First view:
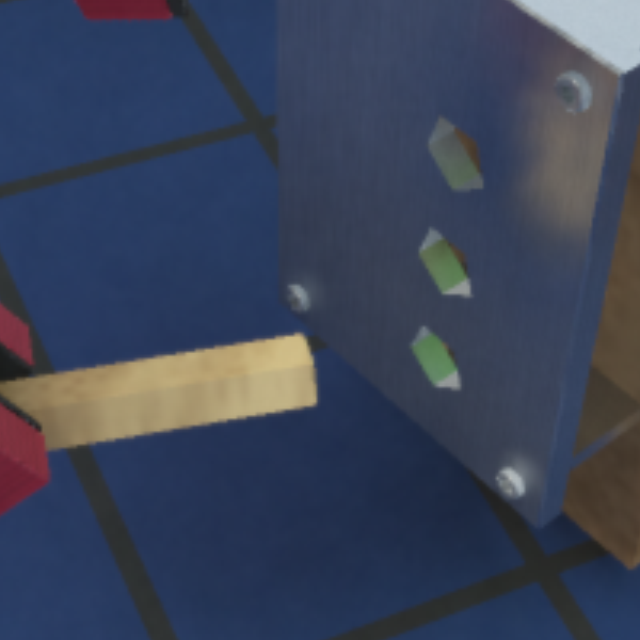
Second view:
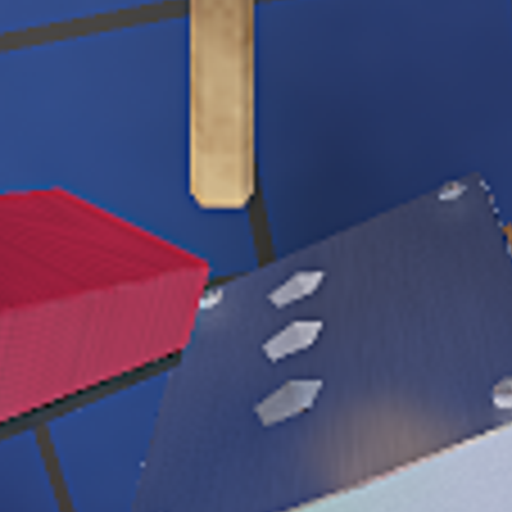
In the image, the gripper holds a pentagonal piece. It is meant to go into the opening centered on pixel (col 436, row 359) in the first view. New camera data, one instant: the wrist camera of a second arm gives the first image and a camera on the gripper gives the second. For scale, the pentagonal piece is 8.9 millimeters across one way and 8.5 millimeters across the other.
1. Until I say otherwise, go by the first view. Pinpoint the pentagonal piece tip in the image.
[310, 371]
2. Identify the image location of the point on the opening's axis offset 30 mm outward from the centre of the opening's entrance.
[262, 470]
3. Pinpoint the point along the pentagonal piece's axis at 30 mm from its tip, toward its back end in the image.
[62, 412]
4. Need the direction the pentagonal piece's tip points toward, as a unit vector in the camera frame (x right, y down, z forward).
[0.96, -0.16, 0.22]
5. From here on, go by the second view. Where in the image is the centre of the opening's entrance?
[296, 288]
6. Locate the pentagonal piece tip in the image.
[222, 199]
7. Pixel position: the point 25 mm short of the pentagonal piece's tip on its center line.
[222, 26]
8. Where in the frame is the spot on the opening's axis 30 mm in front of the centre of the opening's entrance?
[209, 126]
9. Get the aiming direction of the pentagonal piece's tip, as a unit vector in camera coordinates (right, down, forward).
[0.00, 0.94, 0.34]
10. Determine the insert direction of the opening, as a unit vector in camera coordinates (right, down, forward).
[0.46, 0.84, 0.28]
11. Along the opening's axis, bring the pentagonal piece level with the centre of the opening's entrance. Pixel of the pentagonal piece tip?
[291, 327]
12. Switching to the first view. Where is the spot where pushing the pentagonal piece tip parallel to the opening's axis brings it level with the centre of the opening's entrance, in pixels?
[444, 288]
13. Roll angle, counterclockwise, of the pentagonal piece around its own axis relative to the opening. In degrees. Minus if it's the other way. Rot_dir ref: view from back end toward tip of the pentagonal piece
5
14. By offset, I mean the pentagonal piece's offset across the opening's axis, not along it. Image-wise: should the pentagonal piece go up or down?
Down
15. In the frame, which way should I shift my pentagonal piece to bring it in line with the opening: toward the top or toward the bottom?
bottom
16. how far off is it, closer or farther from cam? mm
closer, 12 mm
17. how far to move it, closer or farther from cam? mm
farther, 12 mm
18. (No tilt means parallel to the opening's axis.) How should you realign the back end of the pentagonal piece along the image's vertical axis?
Tilt it down
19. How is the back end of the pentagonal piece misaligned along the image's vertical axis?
Tilted up
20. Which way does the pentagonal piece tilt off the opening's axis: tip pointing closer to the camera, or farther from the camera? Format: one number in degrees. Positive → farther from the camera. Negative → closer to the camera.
-17
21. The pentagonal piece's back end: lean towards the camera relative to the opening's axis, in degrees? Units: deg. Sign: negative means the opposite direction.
-17
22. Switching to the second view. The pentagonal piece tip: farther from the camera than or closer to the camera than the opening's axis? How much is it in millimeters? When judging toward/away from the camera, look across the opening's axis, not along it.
Closer, 13 mm
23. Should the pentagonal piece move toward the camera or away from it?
away
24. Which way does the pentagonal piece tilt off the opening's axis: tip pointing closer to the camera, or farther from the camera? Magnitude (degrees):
Farther, 6°
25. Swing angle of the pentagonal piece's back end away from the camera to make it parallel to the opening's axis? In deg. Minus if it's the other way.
6
